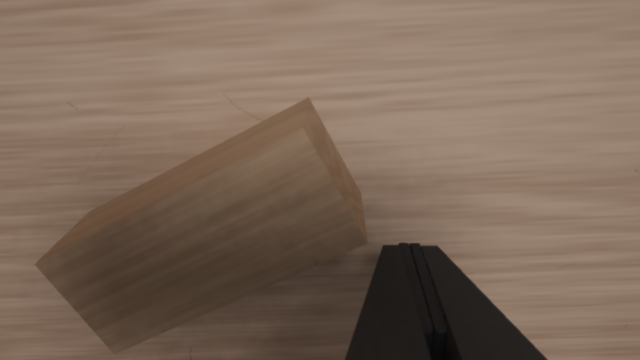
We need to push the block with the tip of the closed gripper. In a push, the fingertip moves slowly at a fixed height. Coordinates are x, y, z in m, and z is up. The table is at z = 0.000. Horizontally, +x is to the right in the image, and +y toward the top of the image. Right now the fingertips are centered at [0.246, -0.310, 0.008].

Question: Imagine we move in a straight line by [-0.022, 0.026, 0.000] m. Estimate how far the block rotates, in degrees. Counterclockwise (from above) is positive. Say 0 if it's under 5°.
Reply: 40
